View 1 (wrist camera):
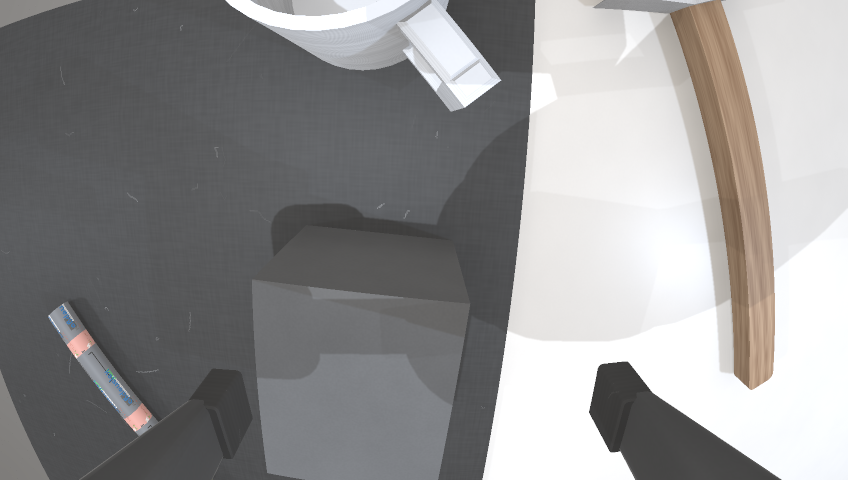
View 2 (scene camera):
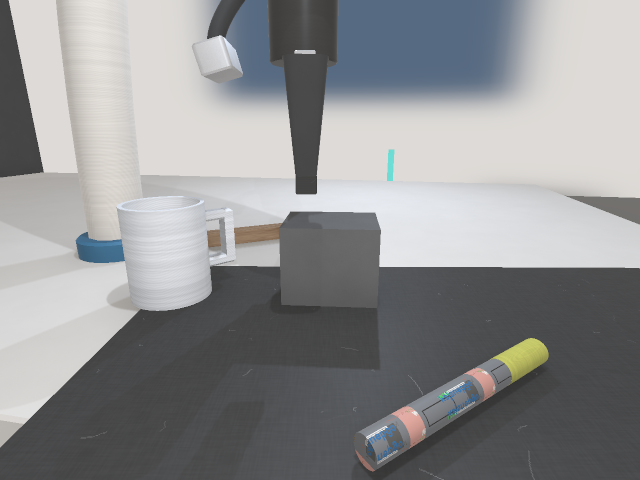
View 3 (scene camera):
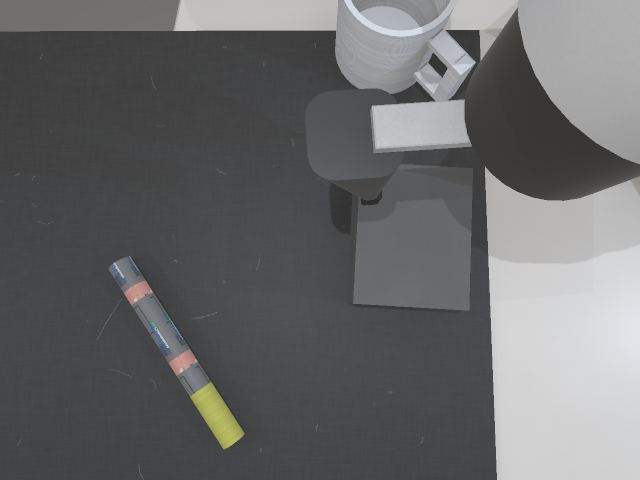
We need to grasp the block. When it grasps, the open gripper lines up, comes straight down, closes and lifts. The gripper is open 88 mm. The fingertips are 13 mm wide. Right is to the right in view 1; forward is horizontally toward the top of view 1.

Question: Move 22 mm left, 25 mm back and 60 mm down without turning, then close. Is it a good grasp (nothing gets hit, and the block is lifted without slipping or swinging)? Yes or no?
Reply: Yes
